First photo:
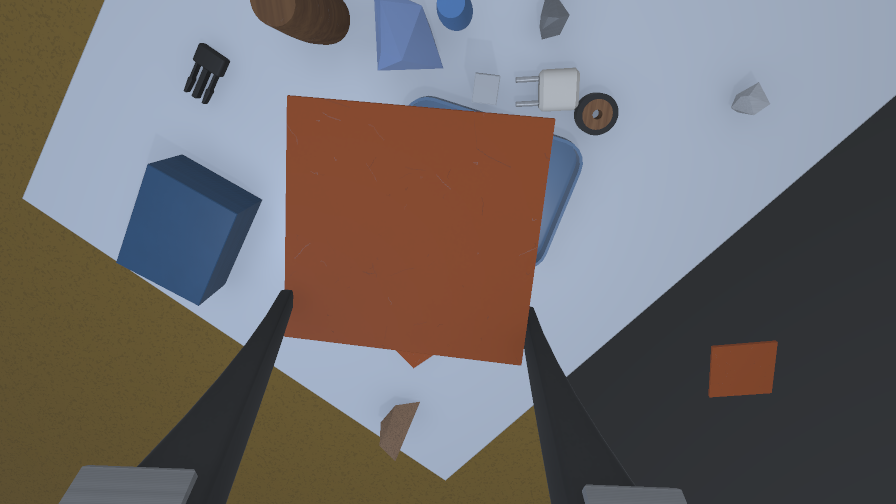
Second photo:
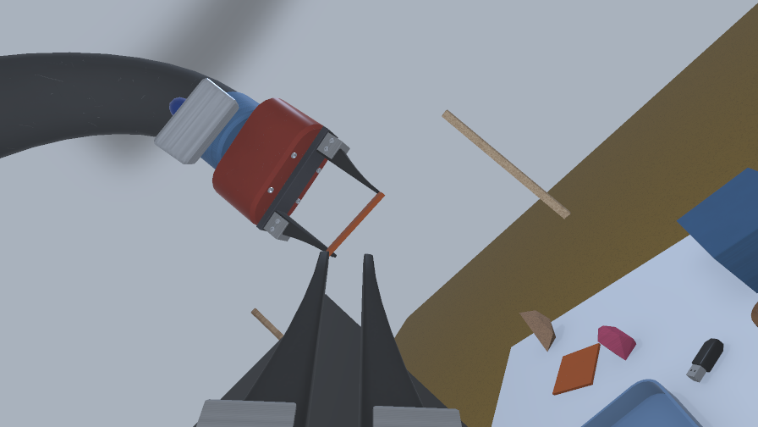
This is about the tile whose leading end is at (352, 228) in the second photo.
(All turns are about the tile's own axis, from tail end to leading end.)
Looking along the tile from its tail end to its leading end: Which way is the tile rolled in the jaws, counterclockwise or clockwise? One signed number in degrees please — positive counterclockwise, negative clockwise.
+8
